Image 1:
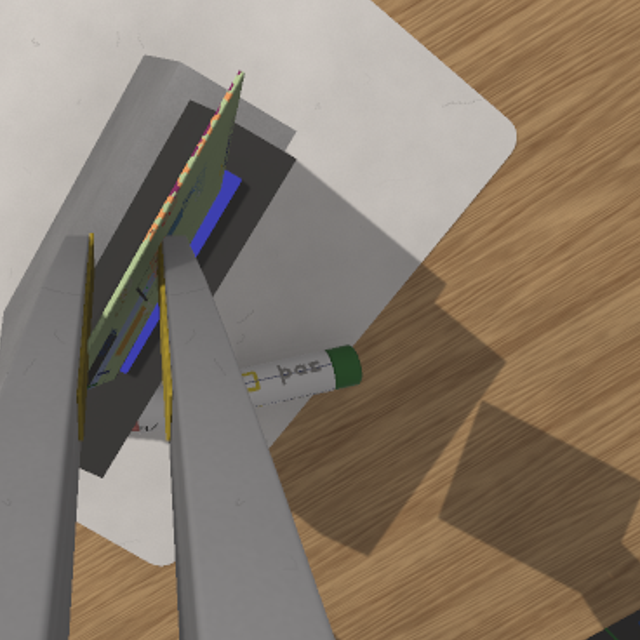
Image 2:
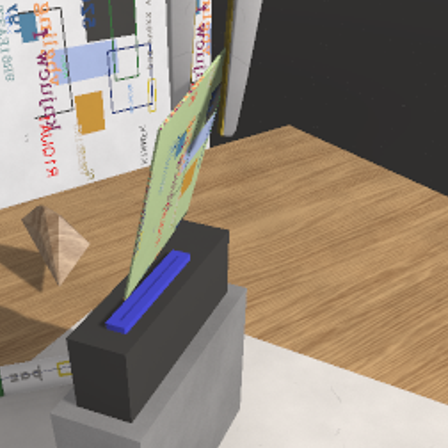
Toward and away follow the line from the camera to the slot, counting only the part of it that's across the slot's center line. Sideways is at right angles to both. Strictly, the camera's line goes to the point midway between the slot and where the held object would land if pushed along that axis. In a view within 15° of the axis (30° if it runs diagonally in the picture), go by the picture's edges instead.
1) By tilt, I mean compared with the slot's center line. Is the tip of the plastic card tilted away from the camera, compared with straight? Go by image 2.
Yes

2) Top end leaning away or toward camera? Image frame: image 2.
toward

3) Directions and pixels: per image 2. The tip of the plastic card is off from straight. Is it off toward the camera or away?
away

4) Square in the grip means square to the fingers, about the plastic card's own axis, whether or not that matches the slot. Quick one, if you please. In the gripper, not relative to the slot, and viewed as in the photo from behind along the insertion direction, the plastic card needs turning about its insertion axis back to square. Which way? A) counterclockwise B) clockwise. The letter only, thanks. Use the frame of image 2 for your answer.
A

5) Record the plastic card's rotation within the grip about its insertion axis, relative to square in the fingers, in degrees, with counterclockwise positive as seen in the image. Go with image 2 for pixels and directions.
-29.4°

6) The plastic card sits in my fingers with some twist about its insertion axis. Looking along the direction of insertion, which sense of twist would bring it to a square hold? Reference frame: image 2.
Counterclockwise

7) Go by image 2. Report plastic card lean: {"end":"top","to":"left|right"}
{"end":"top","to":"right"}

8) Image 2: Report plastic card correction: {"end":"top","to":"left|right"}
{"end":"top","to":"left"}

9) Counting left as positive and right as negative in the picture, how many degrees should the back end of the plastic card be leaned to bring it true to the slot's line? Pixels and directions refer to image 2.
10.3°

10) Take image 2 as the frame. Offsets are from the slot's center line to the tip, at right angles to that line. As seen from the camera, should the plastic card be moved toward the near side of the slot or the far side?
far

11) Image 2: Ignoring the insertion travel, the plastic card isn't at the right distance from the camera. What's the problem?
It's too close to the camera.

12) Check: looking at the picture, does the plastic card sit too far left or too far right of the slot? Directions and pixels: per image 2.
Too far right

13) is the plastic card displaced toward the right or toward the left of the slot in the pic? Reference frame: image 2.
toward the right

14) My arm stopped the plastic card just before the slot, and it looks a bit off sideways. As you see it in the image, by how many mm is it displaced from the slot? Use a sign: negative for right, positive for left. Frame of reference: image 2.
-3.1 mm
